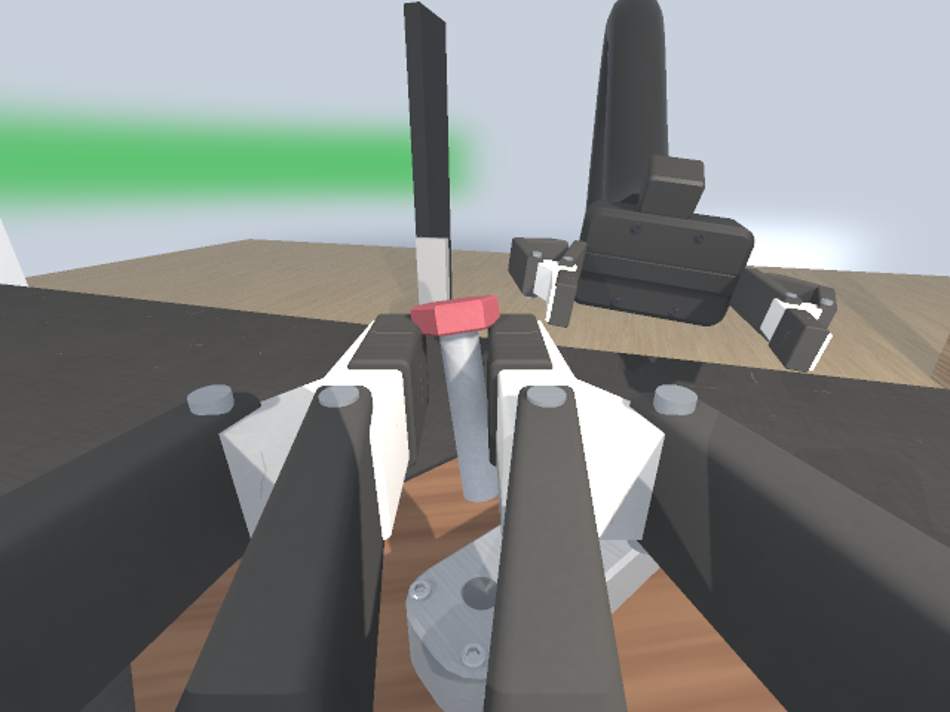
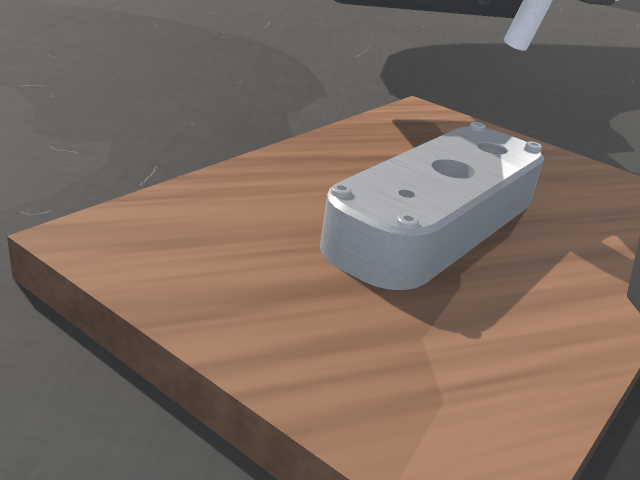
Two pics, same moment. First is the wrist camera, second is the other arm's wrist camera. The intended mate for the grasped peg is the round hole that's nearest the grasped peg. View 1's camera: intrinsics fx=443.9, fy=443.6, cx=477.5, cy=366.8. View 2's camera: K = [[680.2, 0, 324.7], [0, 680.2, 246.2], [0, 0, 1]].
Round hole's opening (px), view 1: [481, 591]
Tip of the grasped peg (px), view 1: [481, 492]
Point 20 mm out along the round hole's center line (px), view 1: [481, 524]
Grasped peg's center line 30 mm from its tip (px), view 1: [460, 344]
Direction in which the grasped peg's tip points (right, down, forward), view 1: [0.13, 0.97, 0.21]
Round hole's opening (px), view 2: [492, 147]
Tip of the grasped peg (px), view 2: [515, 44]
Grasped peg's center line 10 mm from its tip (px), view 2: [532, 11]
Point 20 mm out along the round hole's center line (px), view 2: [509, 84]
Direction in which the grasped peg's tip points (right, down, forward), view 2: [-0.29, 0.72, 0.63]
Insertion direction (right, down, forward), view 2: [-0.12, 0.85, 0.51]
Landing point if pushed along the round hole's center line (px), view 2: [488, 144]
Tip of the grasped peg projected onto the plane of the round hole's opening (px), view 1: [481, 601]

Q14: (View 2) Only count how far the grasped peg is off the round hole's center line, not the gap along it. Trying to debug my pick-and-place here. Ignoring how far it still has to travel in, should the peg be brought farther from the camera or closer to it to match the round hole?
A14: Closer

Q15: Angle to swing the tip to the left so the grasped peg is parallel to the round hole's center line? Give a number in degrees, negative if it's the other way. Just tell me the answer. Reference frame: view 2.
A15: -12

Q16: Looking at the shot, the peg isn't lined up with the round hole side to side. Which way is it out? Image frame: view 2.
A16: Left

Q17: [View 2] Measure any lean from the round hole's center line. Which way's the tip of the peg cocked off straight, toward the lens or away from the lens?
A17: Away
